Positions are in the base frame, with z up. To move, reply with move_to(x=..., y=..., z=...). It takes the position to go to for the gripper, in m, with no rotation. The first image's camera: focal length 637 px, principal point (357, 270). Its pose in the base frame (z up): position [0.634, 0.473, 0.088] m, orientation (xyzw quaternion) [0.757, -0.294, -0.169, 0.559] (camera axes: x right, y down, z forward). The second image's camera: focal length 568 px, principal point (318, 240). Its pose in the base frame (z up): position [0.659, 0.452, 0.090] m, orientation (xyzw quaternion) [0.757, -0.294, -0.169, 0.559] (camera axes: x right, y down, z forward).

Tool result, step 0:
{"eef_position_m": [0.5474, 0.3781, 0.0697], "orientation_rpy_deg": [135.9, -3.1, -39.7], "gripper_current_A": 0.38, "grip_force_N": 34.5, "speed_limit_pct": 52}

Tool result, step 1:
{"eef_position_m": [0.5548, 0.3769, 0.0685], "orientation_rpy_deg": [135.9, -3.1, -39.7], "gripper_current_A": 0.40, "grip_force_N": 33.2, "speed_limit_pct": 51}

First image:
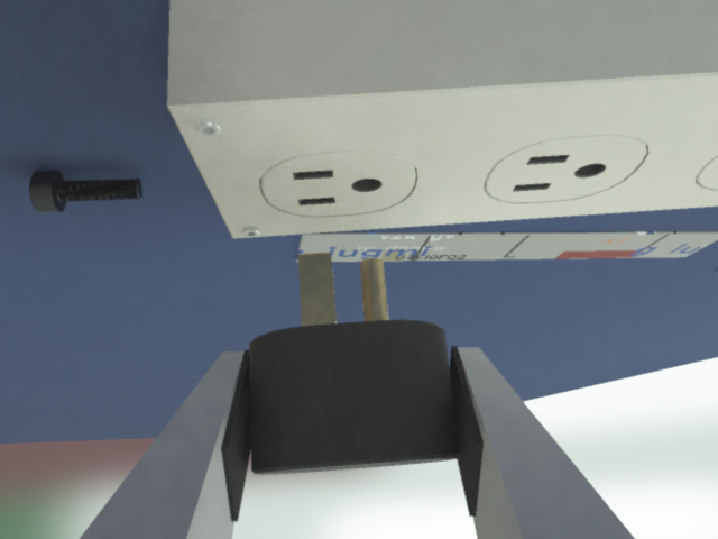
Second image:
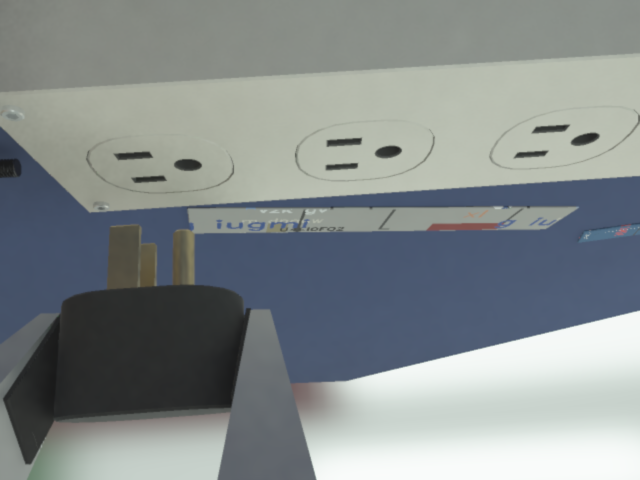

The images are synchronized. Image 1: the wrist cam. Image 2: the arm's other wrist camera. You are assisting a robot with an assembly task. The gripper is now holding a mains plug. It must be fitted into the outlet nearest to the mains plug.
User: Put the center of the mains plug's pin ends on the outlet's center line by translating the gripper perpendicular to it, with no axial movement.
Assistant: move_to(x=0.5538, y=0.3749, z=0.0685)

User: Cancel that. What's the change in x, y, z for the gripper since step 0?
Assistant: [0.0074, -0.0012, -0.0012]

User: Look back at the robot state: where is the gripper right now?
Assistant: [0.5548, 0.3769, 0.0685]
